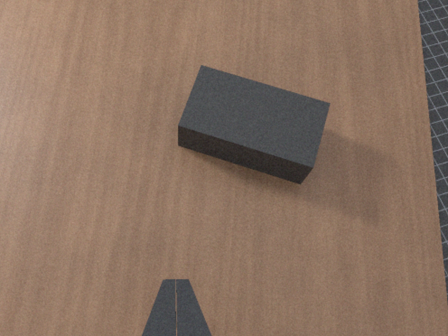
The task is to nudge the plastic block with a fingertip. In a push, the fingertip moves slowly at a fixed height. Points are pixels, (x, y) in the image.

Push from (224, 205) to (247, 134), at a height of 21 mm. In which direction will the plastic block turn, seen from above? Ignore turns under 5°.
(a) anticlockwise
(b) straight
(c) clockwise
b
